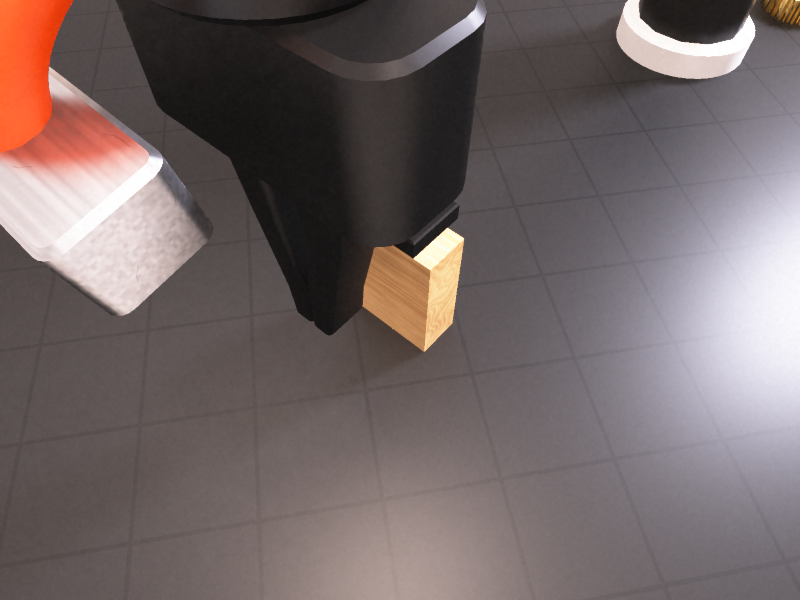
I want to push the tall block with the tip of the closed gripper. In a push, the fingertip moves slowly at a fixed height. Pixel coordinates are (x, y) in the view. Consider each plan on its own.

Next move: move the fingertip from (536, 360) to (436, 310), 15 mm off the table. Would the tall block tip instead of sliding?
No.

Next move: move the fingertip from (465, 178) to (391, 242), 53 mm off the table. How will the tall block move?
It starts to tip over.

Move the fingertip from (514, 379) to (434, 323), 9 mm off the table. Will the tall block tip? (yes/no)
no

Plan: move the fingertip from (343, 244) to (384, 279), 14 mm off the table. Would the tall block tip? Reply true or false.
false
